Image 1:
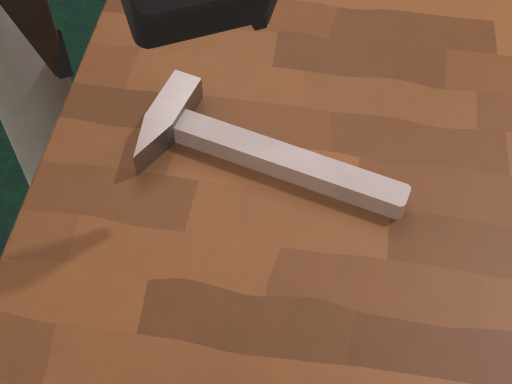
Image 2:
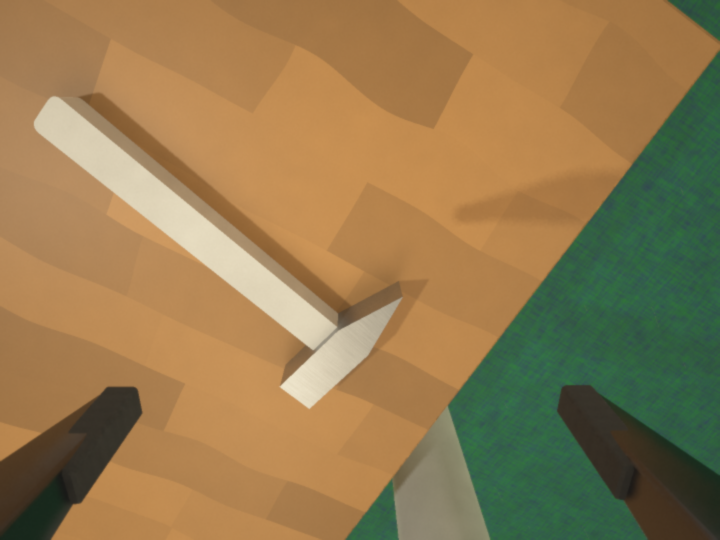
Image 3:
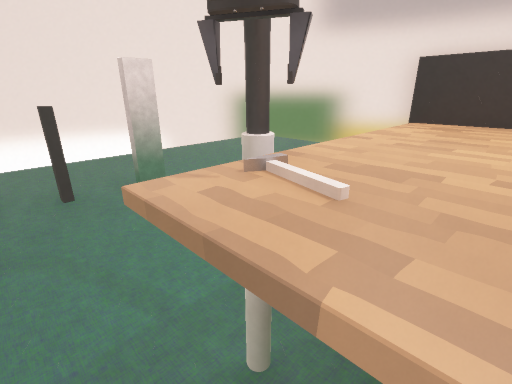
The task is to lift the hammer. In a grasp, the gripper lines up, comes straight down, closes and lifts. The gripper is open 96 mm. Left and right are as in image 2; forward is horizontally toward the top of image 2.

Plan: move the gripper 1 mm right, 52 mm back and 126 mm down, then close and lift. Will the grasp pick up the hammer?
Yes.

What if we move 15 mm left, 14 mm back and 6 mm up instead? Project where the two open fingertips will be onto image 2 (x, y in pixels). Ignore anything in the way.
(71, 468) and (495, 465)

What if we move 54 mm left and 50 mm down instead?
(48, 306) and (335, 306)

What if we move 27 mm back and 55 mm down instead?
(221, 365) and (481, 365)

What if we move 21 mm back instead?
(156, 470) and (544, 468)

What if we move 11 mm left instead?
(93, 400) and (511, 399)

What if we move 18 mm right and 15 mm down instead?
(235, 363) and (600, 362)
